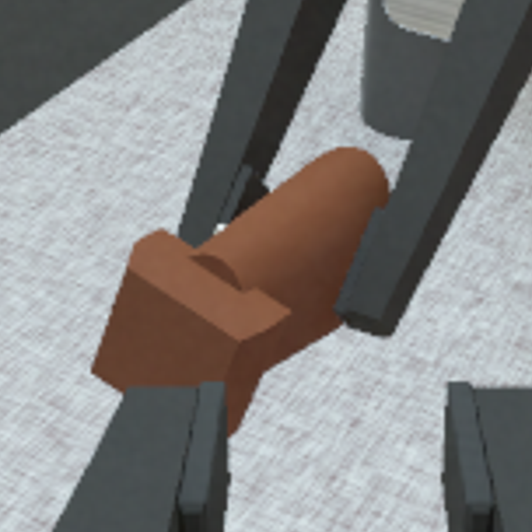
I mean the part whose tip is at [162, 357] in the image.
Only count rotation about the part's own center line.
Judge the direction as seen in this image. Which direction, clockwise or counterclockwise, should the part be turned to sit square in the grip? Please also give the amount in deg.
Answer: Counterclockwise, 14.9°
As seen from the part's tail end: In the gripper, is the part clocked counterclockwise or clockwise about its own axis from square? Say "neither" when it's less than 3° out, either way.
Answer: Counterclockwise
